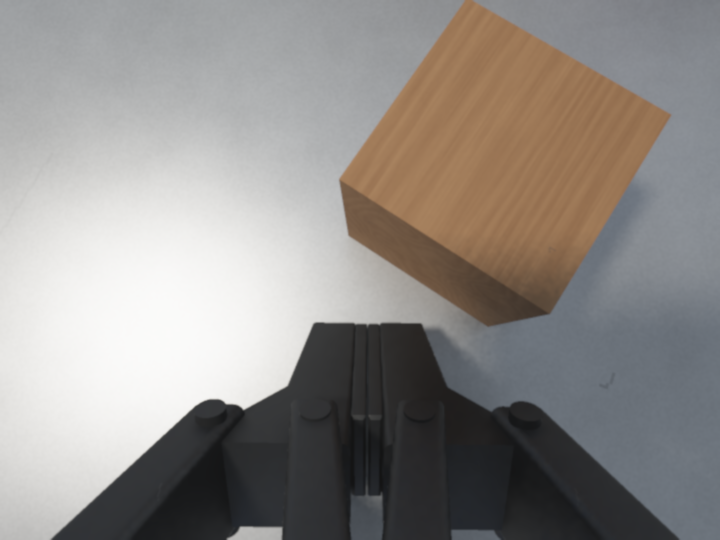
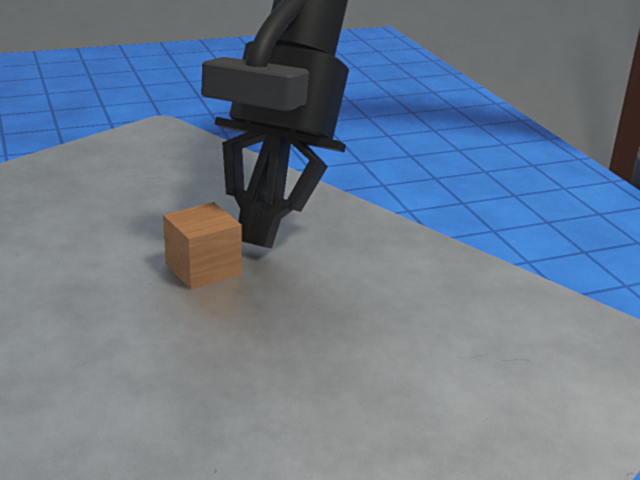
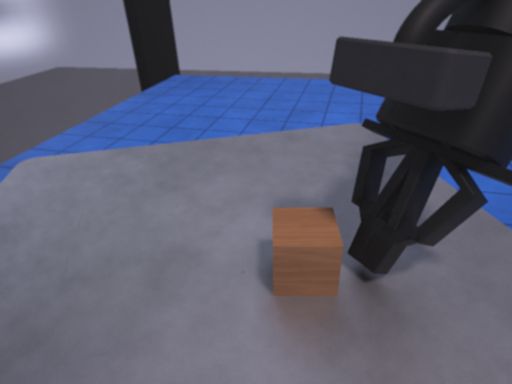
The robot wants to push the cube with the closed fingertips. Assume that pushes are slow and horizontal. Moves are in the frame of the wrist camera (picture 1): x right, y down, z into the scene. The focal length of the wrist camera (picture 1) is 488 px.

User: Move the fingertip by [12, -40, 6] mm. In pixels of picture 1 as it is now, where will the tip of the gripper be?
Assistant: [418, 176]

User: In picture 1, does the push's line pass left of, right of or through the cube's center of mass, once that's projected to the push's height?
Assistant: Left of it

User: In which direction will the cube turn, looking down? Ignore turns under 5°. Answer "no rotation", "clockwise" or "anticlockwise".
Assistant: clockwise
